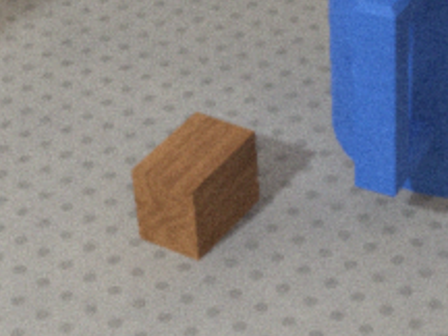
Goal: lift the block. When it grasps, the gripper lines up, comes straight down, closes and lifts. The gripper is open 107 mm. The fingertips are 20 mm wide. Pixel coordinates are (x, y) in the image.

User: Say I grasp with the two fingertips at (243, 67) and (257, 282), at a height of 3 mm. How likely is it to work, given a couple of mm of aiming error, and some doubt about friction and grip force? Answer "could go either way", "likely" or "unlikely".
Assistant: unlikely
